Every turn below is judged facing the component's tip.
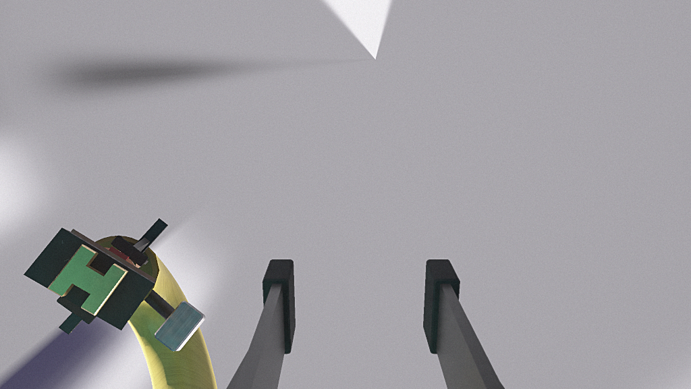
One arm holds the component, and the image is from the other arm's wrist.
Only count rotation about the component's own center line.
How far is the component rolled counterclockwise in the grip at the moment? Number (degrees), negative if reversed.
5.9
